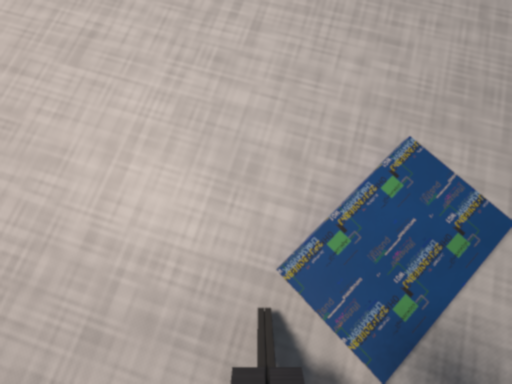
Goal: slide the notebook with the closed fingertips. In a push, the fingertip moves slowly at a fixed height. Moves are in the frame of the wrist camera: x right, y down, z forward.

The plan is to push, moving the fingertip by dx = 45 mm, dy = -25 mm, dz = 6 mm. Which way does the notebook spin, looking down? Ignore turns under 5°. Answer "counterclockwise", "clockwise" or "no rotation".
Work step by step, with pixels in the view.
The push goes from (264, 323) to (331, 281).
In the view, it goes mostly right.
The center of mass is at (393, 246).
The push's line passes through the center of mass.
Pushing right, through the center of mass, slides it with almost no turn.
Answer: no rotation
